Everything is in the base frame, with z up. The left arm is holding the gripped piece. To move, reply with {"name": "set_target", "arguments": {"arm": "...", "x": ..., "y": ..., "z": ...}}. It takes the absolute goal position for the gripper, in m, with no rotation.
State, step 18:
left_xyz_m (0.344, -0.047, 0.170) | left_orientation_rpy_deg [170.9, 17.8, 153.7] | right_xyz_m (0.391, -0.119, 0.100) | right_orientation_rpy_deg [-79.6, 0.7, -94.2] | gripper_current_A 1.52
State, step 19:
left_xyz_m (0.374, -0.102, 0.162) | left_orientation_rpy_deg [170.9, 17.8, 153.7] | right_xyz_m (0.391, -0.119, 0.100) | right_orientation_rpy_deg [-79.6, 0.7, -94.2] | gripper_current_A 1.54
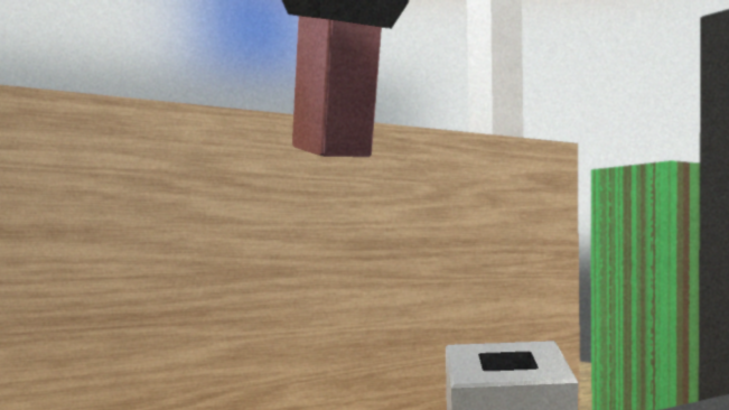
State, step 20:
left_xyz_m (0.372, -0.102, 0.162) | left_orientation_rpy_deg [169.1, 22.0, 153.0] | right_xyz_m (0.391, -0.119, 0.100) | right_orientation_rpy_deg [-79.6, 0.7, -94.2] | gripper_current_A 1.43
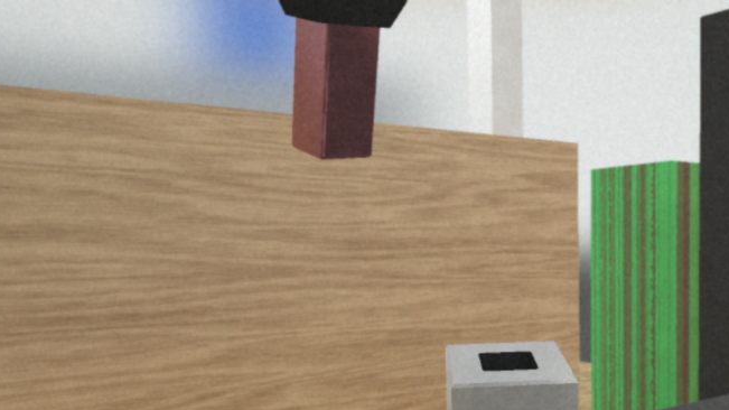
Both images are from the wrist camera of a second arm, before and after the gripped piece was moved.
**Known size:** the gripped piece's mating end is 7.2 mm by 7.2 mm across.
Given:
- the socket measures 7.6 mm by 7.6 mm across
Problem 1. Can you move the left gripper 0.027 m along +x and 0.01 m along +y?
{"name": "set_target", "arguments": {"arm": "left", "x": 0.399, "y": -0.092, "z": 0.162}}
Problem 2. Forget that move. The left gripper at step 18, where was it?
(0.344, -0.047, 0.170)
